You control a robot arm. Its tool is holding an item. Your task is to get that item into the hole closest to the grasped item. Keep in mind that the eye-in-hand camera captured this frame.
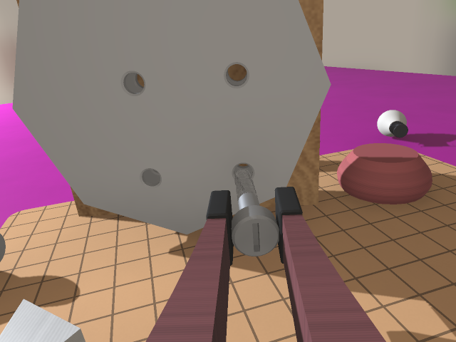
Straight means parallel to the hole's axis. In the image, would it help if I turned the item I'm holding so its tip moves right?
Yes
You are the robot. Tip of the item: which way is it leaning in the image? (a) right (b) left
b
